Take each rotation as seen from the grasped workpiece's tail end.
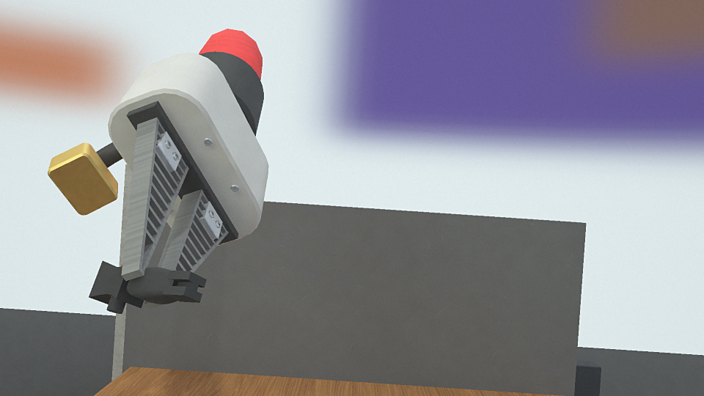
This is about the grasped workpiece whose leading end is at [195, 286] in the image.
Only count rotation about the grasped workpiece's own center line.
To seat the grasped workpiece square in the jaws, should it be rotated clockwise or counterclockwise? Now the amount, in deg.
25° counterclockwise
